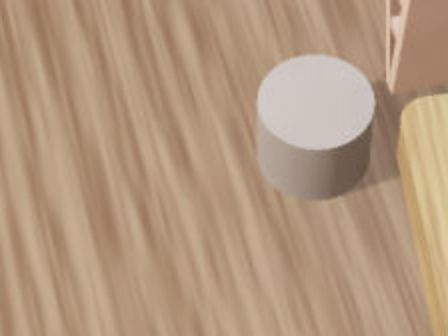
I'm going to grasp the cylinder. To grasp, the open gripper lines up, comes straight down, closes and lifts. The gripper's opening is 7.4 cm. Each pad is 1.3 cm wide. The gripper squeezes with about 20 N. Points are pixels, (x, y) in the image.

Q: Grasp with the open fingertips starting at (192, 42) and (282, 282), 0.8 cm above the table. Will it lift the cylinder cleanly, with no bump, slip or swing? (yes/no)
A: no
